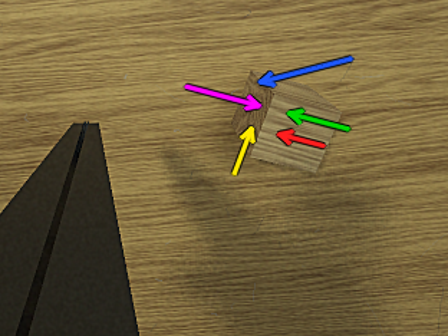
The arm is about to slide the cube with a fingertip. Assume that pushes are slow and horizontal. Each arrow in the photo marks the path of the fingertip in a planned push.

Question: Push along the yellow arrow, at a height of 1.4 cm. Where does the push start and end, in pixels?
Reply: From (234, 173) to (251, 128)

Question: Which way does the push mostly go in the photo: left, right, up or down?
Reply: up

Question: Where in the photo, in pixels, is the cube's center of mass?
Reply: (281, 118)

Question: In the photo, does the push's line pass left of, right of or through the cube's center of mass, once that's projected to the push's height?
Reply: Left of it

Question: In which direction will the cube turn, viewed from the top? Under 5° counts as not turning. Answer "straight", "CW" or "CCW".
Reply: CW
